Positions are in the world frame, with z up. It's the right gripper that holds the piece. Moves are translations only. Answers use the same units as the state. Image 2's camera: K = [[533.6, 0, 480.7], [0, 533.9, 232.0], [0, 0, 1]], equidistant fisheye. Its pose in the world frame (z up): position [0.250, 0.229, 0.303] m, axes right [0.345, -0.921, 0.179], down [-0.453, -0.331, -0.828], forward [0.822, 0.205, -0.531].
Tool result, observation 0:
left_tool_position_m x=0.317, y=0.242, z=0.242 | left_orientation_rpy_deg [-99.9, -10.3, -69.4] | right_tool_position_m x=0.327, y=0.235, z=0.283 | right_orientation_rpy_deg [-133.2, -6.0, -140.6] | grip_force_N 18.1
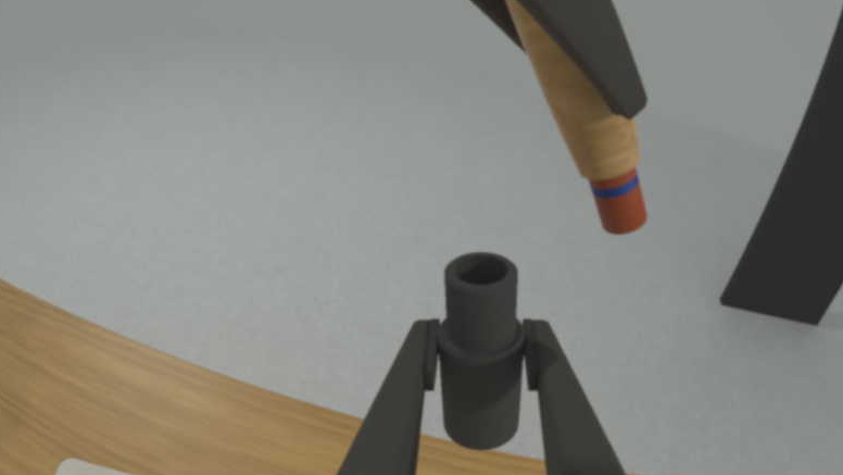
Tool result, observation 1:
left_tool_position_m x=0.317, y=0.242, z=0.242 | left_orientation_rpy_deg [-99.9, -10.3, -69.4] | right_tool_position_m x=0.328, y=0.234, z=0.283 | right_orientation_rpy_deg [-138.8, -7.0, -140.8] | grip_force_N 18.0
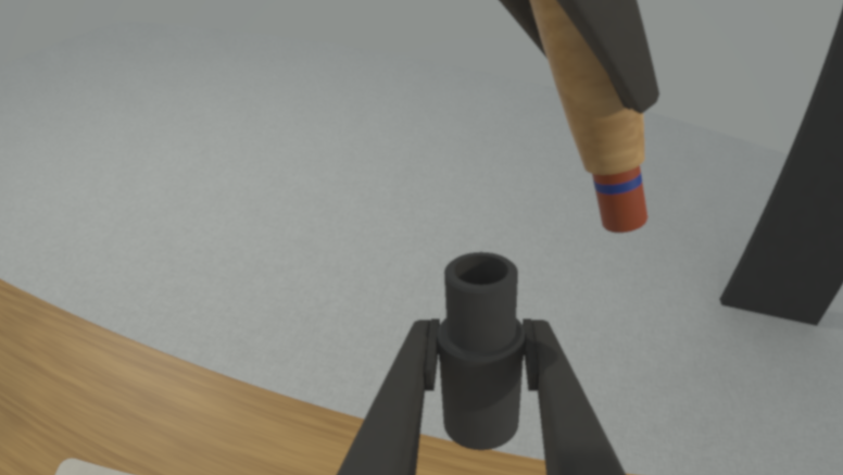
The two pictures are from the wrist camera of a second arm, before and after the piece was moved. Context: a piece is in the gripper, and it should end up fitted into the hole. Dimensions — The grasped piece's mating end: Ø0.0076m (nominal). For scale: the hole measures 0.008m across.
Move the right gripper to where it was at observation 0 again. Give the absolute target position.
x=0.327, y=0.235, z=0.283
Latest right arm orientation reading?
[-138.8, -7.0, -140.8]
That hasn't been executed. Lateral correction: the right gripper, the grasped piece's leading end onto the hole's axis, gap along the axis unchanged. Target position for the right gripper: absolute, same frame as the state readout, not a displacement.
x=0.313, y=0.253, z=0.279
